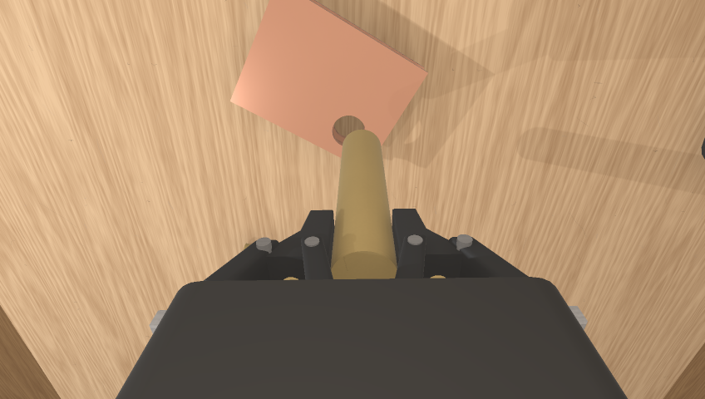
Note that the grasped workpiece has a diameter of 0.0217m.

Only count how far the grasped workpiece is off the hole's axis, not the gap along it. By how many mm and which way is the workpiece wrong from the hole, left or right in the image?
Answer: 8.1 mm right
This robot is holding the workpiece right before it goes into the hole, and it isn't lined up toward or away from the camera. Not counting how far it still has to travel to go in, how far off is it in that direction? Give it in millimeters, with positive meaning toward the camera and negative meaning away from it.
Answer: +5.5 mm
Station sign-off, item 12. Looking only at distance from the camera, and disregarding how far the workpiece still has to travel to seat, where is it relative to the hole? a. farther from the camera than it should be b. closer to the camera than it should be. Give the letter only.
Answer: b
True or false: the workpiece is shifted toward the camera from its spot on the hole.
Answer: True
